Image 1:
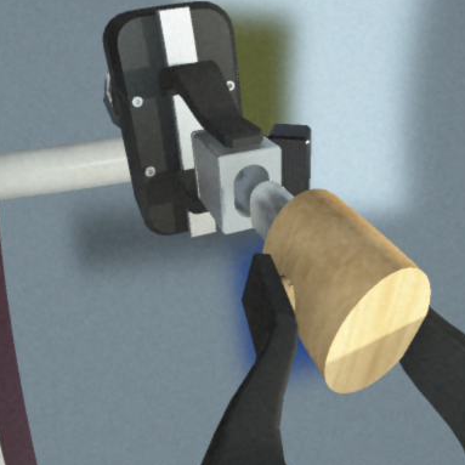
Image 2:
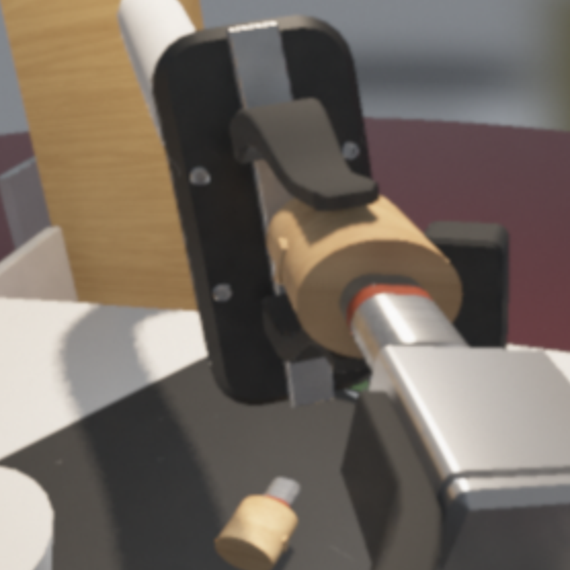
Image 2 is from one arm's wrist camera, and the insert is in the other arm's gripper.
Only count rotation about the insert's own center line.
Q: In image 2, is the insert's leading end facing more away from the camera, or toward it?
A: Toward
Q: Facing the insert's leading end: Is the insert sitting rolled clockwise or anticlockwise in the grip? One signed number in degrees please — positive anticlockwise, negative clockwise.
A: -12
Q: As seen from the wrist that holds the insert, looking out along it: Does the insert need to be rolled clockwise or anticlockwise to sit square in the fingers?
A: Clockwise
